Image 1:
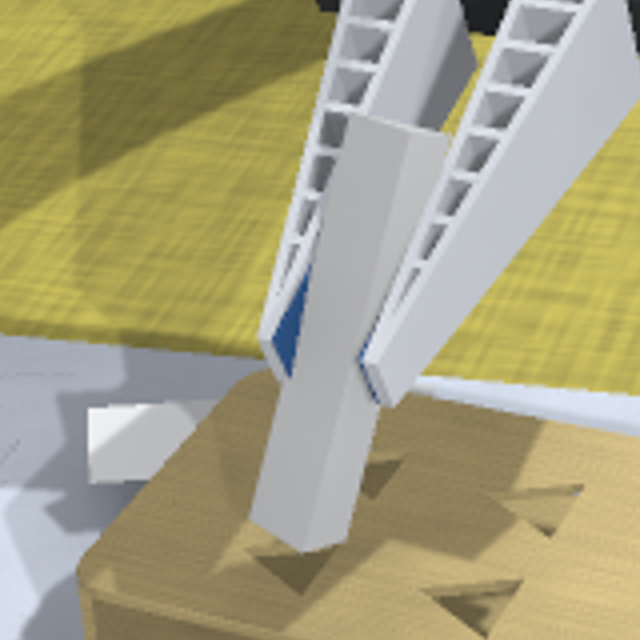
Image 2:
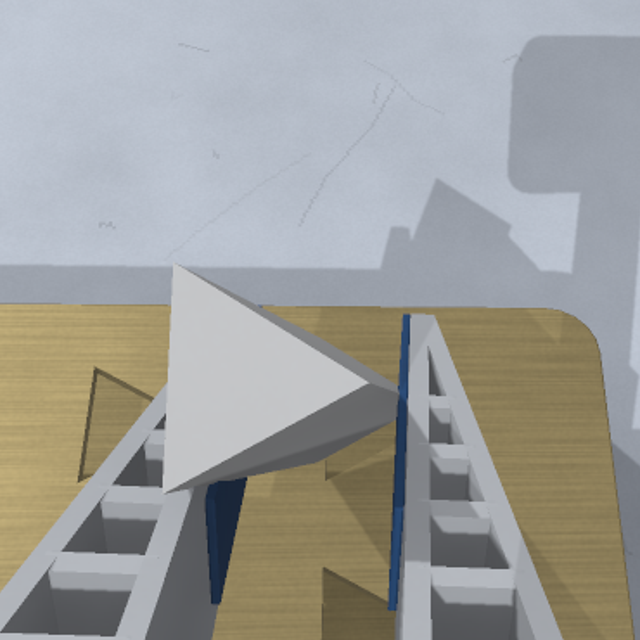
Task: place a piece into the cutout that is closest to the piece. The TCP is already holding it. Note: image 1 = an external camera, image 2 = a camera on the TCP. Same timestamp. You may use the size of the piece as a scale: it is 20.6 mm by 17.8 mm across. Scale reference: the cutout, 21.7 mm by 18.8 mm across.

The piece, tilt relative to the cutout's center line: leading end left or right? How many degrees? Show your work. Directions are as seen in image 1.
Leading end at (298, 537)
50 mm back along its center line: (359, 300)
If it were straight, that would be at (285, 325)
The difference has a component of 77.4 px right
At about 5.13 px/mm, that's 77.4 / 5.13 = 15.1 mm
Its upper end leans asin(15.1 / 50) = 18° that way, so its leading end points left
=> Left, 18 degrees
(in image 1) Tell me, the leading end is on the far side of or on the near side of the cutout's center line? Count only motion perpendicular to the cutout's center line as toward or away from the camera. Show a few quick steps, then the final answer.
Image 1: leading end at (298, 537), cutout at (295, 560)
Image 2: leading end at (355, 401), cutout at (363, 422)
Let g be the gap along the axis, d the offset away from image 1's camera, and s the offset to the right in image 1
s ≈ 1.0 mm
In image 1 it looks 4.6 mm out along the axis: 0.81 g + 0.58 d = 4.6
In image 2 it looks 3.4 mm out along the axis: 0.44 g - 0.8 d - 0.41 s = 3.4
Solving: g = 6.5 mm, d = -1.2 mm
=> Near side
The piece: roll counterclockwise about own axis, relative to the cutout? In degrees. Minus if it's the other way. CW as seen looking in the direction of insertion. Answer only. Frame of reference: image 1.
-3
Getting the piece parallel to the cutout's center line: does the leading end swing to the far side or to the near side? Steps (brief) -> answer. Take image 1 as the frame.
If it were straight, the piece would be seen about 55° from end-on
It's seen about 76° from end-on
Its upper end leans 76 - 55 = 21° to the far side, so its leading end points to the near side
=> Far side
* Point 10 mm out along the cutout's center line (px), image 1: (293, 520)
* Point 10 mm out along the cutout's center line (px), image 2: (363, 394)
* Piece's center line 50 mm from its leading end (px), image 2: (303, 391)
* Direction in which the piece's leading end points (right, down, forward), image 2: [0.01, 0.07, 1.00]
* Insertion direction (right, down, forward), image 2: [-0.10, 0.50, 0.86]
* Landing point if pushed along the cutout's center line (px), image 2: (355, 418)
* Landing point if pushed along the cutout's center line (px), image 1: (300, 563)
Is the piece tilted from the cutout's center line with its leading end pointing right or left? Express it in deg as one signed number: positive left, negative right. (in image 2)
-7
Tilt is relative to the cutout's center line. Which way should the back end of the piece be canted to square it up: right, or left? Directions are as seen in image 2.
It should be canted right.
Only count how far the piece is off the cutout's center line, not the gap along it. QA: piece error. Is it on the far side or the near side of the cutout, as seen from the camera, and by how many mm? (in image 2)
Far side, 0.7 mm
